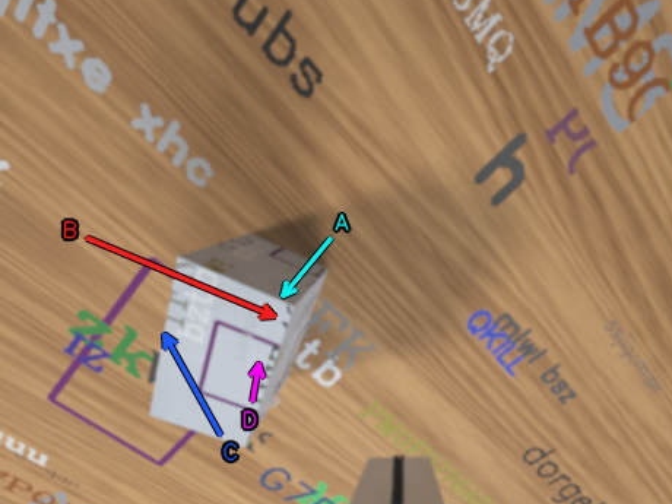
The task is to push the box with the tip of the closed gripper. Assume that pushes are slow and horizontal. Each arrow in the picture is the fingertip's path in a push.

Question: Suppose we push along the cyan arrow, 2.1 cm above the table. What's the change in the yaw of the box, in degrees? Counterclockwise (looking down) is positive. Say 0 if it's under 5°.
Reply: 0
